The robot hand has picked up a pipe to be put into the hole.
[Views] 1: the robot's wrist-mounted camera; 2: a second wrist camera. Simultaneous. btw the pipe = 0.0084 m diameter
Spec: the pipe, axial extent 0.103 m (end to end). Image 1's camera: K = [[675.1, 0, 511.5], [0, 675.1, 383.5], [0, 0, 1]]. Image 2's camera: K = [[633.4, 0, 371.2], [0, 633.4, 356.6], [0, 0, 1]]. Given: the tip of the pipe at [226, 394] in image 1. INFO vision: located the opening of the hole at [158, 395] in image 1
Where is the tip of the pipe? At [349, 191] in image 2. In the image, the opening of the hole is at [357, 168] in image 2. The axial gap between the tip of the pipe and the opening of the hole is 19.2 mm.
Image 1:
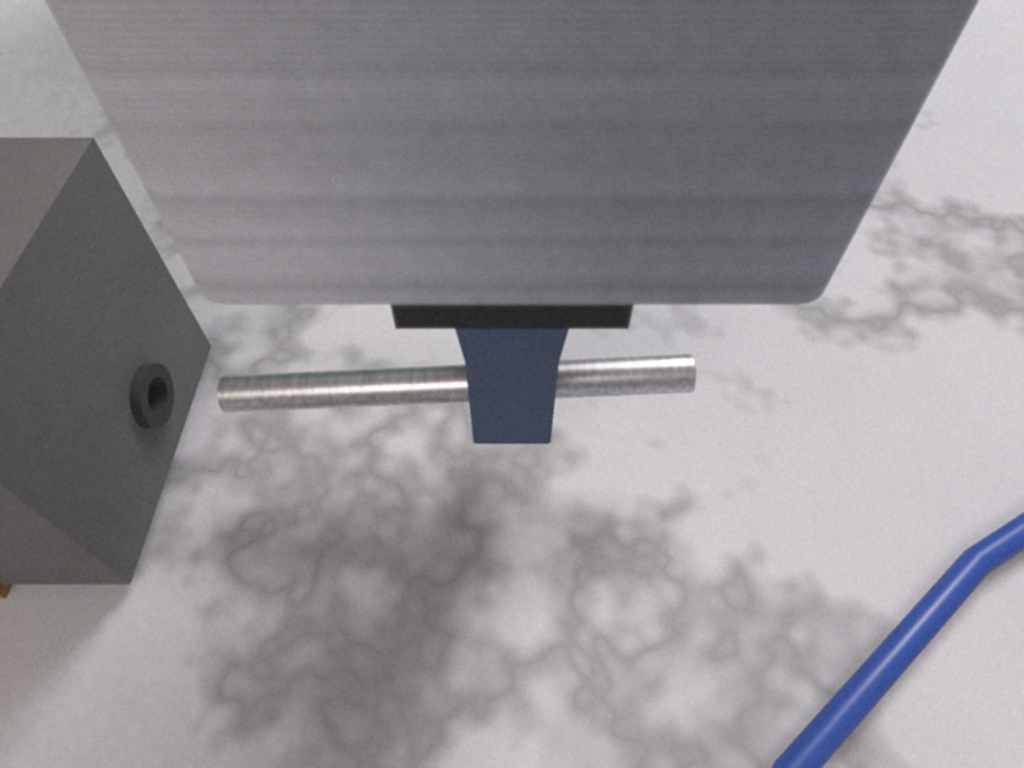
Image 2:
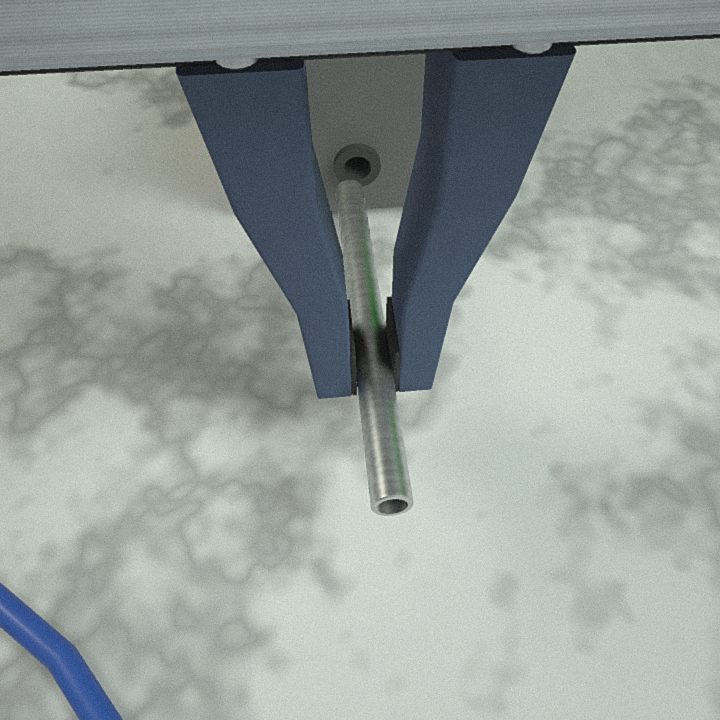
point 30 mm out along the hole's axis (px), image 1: [285, 395]
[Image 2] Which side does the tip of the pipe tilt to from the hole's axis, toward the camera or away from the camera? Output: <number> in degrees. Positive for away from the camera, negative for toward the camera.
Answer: 4
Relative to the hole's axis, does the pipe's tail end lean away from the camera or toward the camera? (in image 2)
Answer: toward
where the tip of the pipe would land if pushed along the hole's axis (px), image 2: [344, 152]
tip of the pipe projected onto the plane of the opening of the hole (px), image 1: [140, 394]
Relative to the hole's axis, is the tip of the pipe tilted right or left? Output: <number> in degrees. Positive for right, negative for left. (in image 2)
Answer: -1
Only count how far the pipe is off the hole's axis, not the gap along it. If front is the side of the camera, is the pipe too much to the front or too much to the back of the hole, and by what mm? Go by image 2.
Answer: Too much to the front, 6.6 mm.
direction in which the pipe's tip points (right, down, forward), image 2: [-0.10, -0.76, 0.64]
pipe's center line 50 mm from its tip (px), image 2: [365, 310]
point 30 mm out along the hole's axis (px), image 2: [366, 231]
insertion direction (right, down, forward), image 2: [-0.10, -0.80, 0.59]
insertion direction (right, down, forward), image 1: [-1.00, 0.00, 0.00]
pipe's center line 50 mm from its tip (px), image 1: [447, 384]
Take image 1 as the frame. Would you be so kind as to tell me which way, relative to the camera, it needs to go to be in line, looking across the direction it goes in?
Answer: Away from the camera
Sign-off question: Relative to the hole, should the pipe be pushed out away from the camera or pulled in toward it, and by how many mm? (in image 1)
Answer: Out away from the camera, 7.5 mm
